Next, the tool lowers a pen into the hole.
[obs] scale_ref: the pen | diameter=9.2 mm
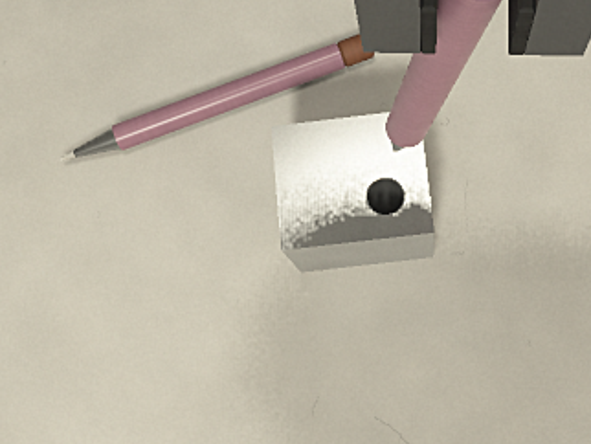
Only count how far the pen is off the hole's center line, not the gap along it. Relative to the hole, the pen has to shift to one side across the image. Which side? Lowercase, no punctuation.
left
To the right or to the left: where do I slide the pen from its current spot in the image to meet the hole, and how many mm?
To the left, 4 mm
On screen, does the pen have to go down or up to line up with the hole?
Down
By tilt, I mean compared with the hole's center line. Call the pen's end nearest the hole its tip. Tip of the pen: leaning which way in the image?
Left
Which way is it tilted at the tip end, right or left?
left
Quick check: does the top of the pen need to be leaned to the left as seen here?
Yes.
